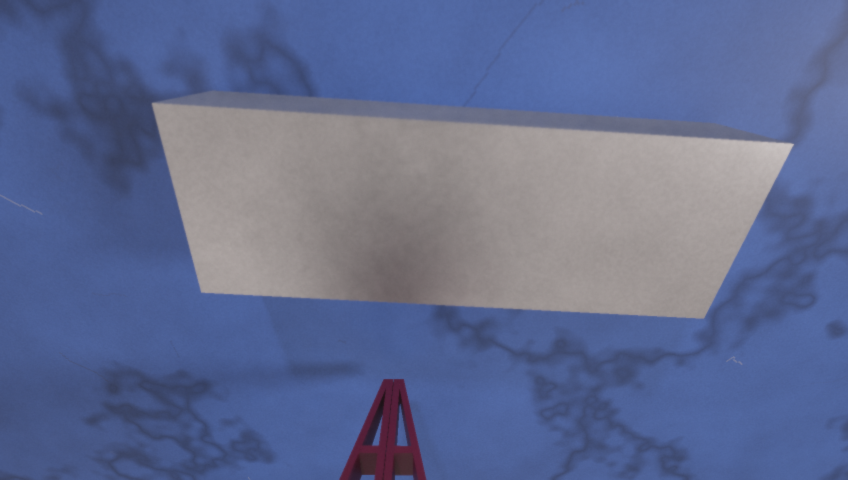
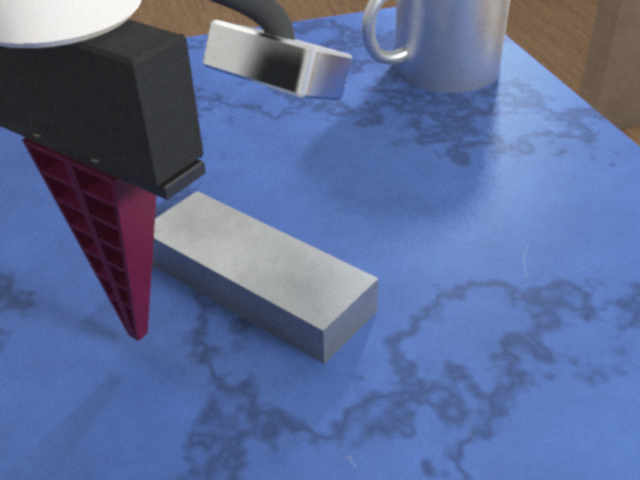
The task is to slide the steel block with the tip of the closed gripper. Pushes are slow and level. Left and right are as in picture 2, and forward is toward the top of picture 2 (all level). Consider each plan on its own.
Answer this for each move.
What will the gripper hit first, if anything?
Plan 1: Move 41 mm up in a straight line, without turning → Nothing
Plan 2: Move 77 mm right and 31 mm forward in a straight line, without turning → The steel block
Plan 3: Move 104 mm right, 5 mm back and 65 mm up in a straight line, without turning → Nothing
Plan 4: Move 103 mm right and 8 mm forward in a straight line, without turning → The steel block
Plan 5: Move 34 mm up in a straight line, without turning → Nothing
